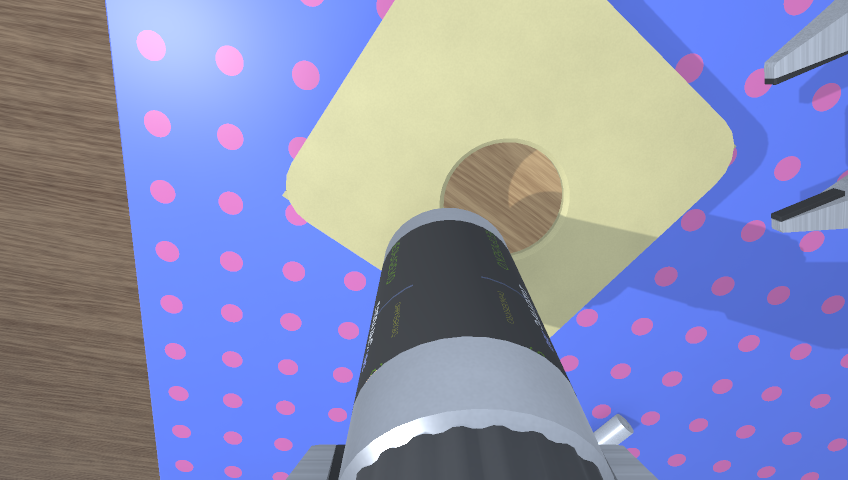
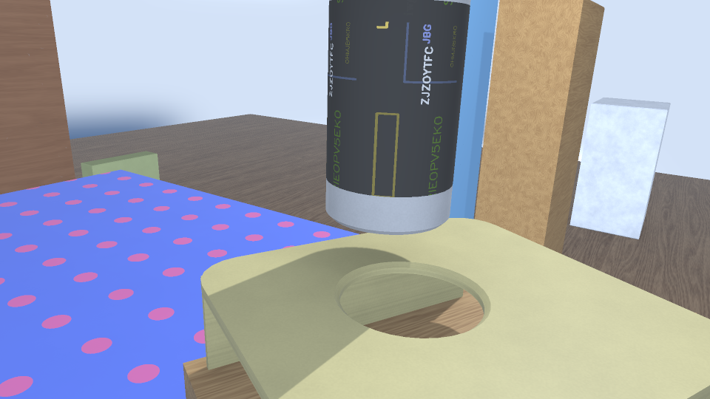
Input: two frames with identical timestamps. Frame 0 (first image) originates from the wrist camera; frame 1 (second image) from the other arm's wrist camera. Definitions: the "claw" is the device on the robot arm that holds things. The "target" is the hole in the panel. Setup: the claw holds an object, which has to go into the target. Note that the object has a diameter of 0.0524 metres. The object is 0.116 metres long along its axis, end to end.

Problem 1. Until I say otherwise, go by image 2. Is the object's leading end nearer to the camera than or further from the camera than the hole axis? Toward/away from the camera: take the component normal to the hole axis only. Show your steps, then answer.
Image 2: leading end at [387, 213], hole at [411, 294]
Image 1: leading end at [446, 265], hole at [504, 204]
Let g be the gap along the axis, d the offset away from image 2's camera, and s the offset to the right in image 2
s ≈ -11.8 mm
In image 2 it looks 32.7 mm out along the axis: 0.88 g + 0.47 d + 0.02 s = 32.7
In image 1 it looks -33.3 mm across the axis (right is positive): -0.96 d + 0.28 s = -33.3
Solving: g = 20.7 mm, d = 31.2 mm
Answer: further
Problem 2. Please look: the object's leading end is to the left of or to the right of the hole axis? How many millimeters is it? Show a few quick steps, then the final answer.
Leading end at [387, 213], hole at [411, 294]
Gap along the axis ≈ 20.6 mm
Pushed straight in, it lands at [384, 258]
Its miss has a component of 29.0 px to the left
Scale that way ≈ 2.46 px/mm
Offset = 29.0 / 2.46 = 11.8 mm
Answer: 11.8 mm left
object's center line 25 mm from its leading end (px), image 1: [449, 296]
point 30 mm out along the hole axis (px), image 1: [518, 229]
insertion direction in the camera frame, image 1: [0.00, -0.40, 0.92]
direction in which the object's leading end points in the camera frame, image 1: [0.00, -0.40, 0.92]
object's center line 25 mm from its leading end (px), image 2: [390, 156]
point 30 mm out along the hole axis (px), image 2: [417, 219]
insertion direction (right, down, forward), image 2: [-0.03, 0.95, 0.30]
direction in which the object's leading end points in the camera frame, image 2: [-0.03, 0.95, 0.30]
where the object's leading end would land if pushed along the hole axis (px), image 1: [444, 245]
